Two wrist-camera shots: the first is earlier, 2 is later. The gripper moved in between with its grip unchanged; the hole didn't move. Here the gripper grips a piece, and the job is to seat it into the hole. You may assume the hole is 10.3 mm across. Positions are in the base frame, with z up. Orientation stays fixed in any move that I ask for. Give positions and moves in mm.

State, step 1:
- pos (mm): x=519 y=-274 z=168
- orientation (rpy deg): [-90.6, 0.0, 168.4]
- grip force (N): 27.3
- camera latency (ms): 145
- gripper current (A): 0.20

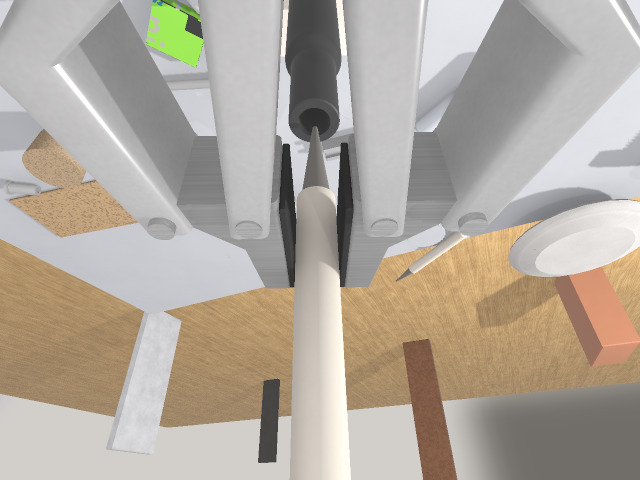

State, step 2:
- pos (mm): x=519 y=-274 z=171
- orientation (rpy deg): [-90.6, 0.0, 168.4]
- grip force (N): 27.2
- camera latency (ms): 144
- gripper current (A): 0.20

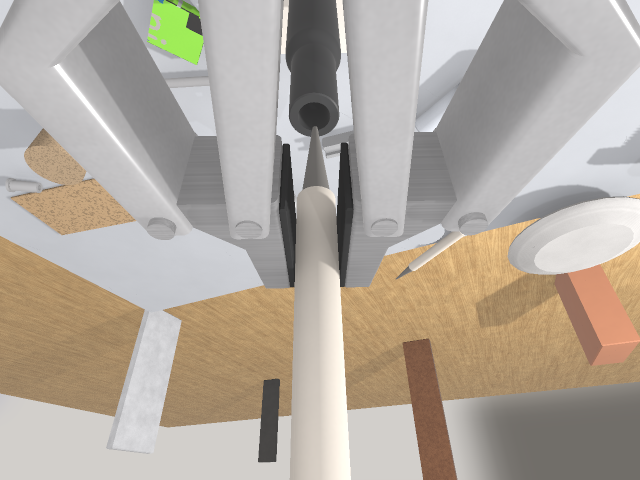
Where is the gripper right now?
x=519 y=-274 z=171
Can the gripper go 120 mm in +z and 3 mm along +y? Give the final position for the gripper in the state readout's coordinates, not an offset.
x=519 y=-271 z=291
